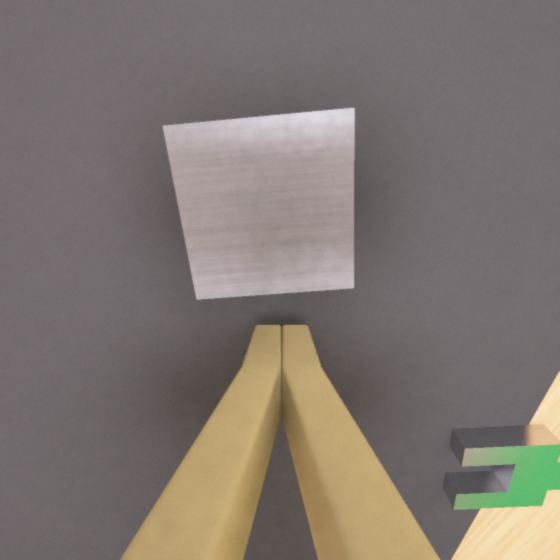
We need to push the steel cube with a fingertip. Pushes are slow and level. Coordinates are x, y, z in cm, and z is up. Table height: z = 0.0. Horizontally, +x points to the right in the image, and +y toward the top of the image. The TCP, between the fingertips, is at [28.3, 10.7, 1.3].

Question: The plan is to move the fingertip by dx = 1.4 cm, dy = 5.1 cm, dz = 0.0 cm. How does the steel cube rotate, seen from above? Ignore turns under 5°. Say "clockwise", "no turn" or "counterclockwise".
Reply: counterclockwise

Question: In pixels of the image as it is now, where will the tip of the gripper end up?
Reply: [327, 209]

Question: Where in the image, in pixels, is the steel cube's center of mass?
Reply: [270, 204]
